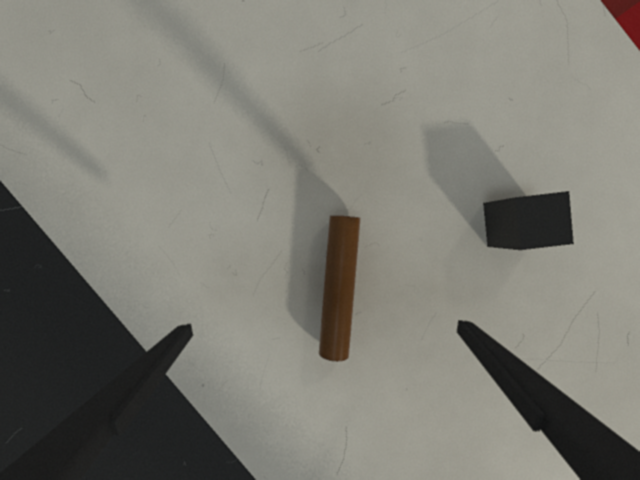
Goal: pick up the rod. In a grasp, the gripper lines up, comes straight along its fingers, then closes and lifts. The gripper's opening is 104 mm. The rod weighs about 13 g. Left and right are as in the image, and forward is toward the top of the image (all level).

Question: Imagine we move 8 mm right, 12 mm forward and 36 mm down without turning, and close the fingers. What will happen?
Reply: It's held firmly, and lifts cleanly.

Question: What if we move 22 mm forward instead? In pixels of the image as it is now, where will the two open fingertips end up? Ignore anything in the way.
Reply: (191, 273) and (457, 269)

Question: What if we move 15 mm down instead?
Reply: (209, 316) and (439, 313)

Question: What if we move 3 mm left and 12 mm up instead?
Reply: (169, 341) and (466, 337)

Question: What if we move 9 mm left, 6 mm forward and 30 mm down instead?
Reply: (202, 294) and (408, 291)
